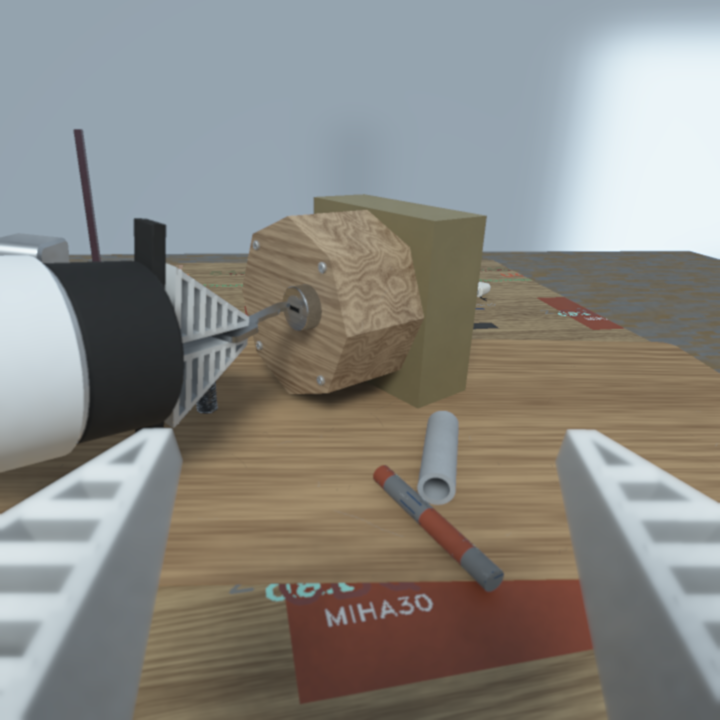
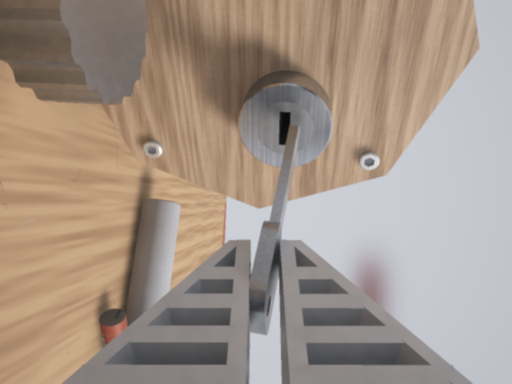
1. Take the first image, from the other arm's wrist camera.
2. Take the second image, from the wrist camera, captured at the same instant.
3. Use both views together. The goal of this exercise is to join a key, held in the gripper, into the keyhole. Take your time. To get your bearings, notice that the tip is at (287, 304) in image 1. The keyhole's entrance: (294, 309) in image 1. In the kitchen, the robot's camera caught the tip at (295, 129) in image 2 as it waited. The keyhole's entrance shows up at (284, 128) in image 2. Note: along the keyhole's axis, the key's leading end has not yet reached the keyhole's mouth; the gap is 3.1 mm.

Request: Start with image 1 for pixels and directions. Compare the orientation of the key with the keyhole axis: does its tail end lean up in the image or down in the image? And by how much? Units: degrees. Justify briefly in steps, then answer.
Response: Tip at (287, 304)
30 mm back along its center line: (249, 323)
If it were straight, that would be at (237, 313)
The difference has a component of 11.7 px down in the image
At about 2.04 px/mm, that's 11.7 / 2.04 = 5.7 mm
Its tail end leans asin(5.7 / 30) = 11° that way, so its tip points up in the image
So: 11° down
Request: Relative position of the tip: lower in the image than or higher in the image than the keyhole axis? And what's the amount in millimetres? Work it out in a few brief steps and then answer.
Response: Tip at (287, 304), keyhole at (294, 309)
Gap along the axis ≈ 3.1 mm
Pushed straight in, it lands at (292, 303)
Its miss has a component of 6.3 px up in the image
Scale that way ≈ 1.89 px/mm
Offset = 6.3 / 1.89 = 3.3 mm
So: 3.3 mm higher
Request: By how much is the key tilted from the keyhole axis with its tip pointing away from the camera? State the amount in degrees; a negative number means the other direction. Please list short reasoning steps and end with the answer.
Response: If it were straight, the key would be seen about 58° from end-on
It's seen about 44° from end-on
Its tail end leans 58 - 44 = 14° toward the camera, so its tip points away from the camera
So: 14
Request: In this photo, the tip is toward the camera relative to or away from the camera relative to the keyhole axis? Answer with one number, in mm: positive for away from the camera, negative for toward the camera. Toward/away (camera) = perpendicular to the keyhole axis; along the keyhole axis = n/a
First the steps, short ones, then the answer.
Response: Image 1: tip at (287, 304), keyhole at (294, 309)
Image 2: tip at (295, 129), keyhole at (284, 128)
Let g be the gap along the axis, d the offset away from image 1's camera, and s the offset downward in image 1
s ≈ -3.3 mm
In image 1 it looks 2.9 mm out along the axis: 0.84 g + 0.54 d = 2.9
In image 2 it looks -0.2 mm out along the axis: 0.46 g - 0.8 d + 0.38 s = -0.2
Solving: g = 3.1 mm, d = 0.5 mm
So: 0.5
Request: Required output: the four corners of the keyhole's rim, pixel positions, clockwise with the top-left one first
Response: (289, 304), (299, 308), (299, 313), (289, 309)
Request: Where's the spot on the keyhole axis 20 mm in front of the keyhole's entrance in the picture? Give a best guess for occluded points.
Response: (262, 315)
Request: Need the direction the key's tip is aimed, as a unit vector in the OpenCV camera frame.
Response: [0.53, -0.39, 0.75]
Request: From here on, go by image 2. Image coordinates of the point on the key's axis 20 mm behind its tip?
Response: (282, 193)
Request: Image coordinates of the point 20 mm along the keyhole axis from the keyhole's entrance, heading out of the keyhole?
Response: (279, 171)
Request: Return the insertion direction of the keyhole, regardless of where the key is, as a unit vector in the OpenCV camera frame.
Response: [0.10, -0.58, 0.81]
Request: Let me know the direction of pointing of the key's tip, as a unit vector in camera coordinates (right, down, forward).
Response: [0.19, -0.79, 0.58]
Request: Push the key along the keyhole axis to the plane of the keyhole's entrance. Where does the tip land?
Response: (296, 123)
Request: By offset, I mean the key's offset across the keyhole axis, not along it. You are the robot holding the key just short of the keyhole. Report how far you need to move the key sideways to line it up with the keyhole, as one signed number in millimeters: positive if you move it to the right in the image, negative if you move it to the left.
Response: -2.8 mm
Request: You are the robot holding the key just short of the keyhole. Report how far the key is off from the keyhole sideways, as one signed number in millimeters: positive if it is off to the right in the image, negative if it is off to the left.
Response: +2.8 mm
